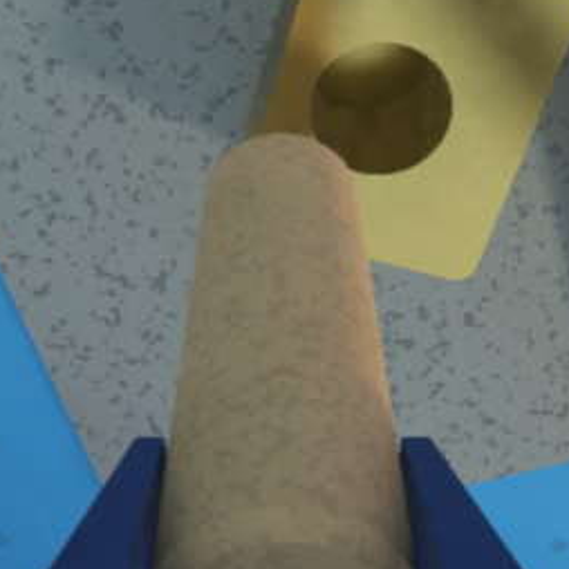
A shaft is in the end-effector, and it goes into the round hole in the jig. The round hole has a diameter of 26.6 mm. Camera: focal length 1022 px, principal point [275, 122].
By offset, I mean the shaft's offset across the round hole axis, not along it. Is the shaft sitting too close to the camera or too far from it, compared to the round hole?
Too far
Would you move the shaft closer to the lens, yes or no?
Yes
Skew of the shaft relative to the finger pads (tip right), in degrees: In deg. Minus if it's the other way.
0
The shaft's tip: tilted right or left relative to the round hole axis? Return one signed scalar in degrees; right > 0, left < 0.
0
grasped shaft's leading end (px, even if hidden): [280, 198]
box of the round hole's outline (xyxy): [309, 42, 452, 174]
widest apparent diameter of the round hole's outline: 144 px
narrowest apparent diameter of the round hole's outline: 131 px
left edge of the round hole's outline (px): [309, 119]
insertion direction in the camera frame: [0.00, -0.39, 0.92]
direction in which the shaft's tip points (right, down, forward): [0.00, -0.40, 0.92]
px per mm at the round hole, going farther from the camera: 5.0
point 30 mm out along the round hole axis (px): [398, 183]
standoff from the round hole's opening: 0.0228 m
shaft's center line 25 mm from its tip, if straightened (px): [281, 278]
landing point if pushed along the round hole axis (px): [280, 142]
